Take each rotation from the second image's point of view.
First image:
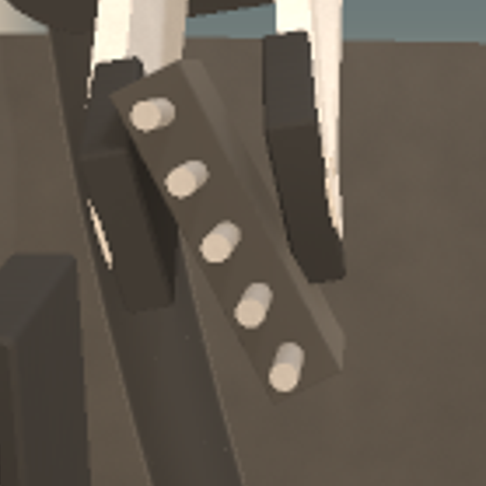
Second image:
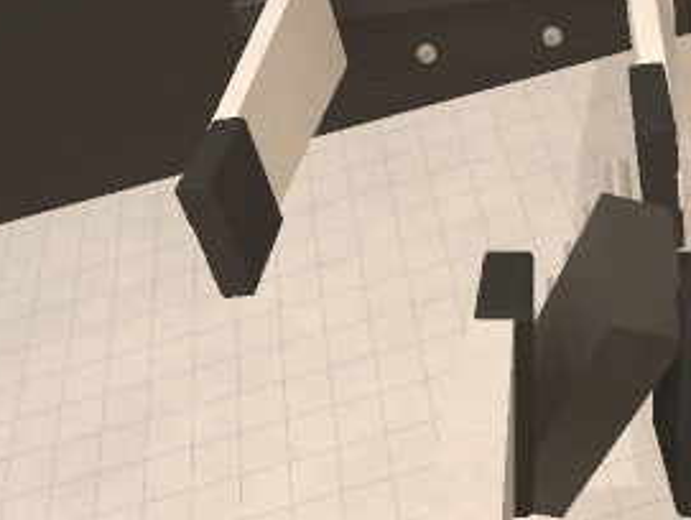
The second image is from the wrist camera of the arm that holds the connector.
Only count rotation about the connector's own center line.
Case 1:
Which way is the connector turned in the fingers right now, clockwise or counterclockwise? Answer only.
clockwise
